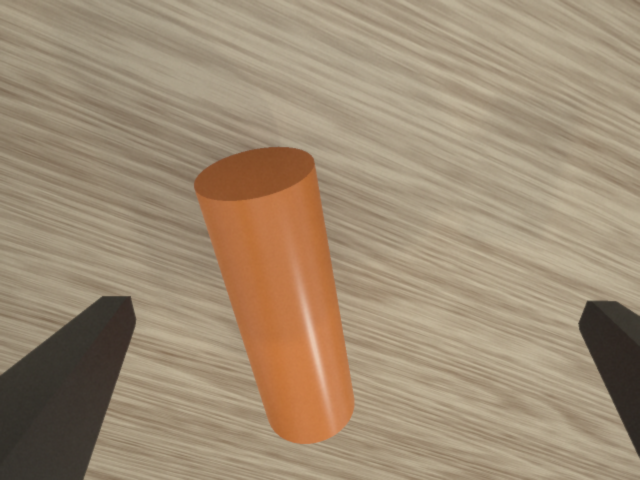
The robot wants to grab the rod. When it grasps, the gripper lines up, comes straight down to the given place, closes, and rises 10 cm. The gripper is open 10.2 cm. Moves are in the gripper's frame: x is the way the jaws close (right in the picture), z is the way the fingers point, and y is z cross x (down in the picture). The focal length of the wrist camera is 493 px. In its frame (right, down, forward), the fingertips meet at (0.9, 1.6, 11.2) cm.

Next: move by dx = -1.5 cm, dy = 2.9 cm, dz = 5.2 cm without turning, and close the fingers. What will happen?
It's held firmly, and lifts cleanly.

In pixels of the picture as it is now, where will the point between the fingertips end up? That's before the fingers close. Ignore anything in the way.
(299, 277)
